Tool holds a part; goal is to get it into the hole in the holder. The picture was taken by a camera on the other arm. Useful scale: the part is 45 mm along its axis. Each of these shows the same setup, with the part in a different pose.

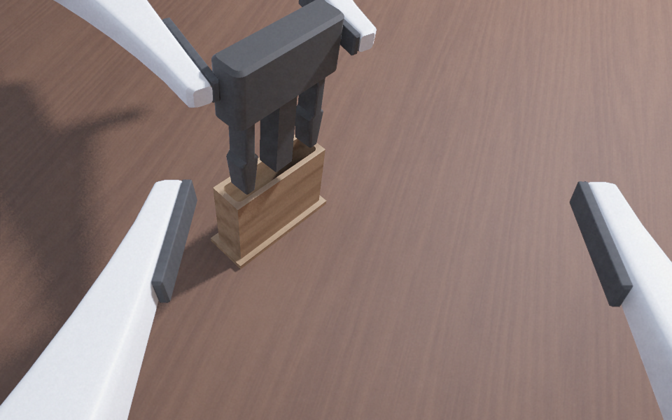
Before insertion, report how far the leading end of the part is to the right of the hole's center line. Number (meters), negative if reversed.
0.0013

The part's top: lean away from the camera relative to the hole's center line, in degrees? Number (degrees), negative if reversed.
0

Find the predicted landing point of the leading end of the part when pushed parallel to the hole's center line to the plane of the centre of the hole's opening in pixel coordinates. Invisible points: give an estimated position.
(275, 186)

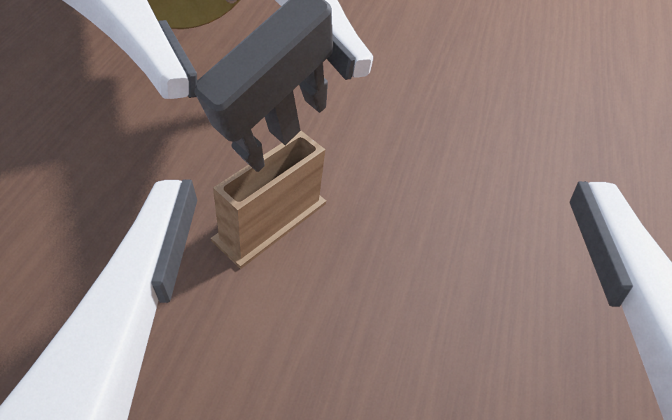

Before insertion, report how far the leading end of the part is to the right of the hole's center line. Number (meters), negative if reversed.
0.0039

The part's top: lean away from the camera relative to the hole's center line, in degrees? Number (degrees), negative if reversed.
-20

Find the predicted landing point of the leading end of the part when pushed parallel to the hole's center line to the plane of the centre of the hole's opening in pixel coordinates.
(283, 164)

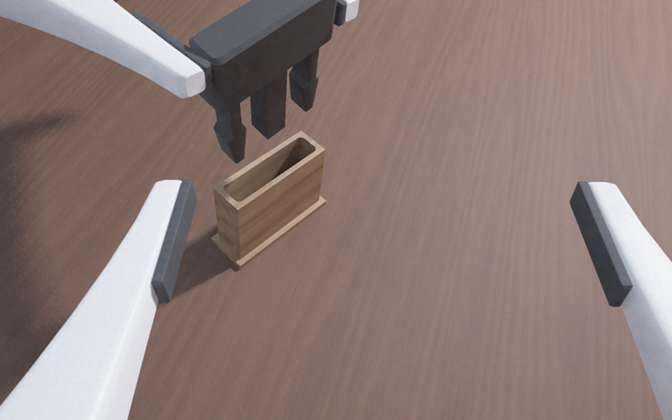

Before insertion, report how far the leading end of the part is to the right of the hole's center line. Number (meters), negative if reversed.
-0.0010

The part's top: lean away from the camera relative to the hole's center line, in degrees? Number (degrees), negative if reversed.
-11

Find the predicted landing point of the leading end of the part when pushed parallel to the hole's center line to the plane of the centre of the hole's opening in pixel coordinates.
(268, 174)

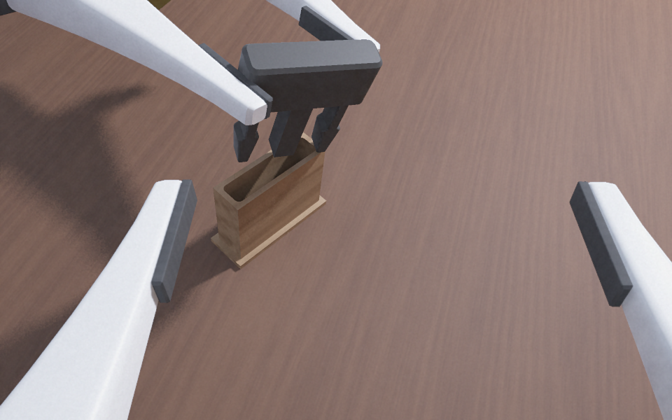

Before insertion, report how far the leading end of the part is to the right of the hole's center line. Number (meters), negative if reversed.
0.0028

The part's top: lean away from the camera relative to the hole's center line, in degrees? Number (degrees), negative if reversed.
-10

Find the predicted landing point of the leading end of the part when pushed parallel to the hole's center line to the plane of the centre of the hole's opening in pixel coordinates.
(280, 155)

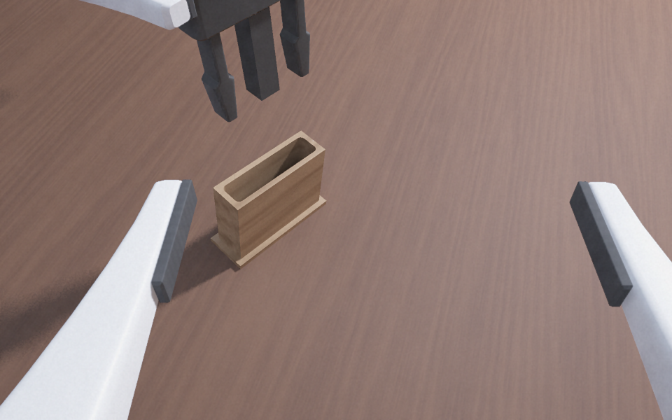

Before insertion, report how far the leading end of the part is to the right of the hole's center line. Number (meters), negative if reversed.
-0.0026

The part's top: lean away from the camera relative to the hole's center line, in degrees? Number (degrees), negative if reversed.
1

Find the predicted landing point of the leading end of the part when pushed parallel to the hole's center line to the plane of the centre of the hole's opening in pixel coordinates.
(263, 159)

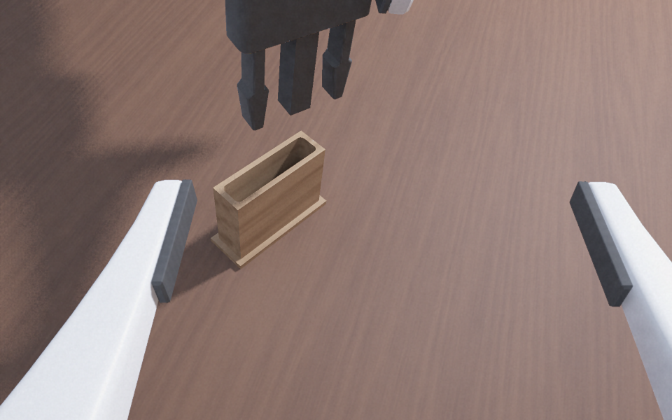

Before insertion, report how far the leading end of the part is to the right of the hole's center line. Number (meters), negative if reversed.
0.0061

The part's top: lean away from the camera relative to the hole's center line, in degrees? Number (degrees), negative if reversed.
-2

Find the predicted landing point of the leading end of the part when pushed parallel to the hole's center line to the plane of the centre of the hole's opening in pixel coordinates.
(290, 167)

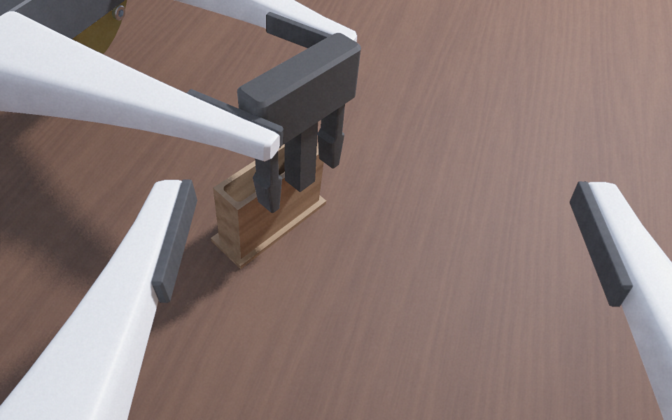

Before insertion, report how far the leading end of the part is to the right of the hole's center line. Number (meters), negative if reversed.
0.0093

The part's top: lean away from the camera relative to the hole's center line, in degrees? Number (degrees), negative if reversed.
1

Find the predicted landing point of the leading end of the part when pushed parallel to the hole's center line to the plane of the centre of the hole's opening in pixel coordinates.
(299, 182)

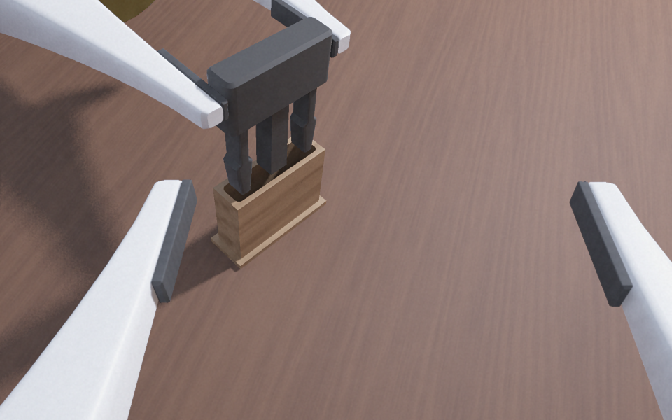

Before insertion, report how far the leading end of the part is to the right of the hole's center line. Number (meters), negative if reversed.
0.0000

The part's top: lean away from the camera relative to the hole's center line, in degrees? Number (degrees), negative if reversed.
0

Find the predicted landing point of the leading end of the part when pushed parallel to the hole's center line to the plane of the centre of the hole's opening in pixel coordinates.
(271, 167)
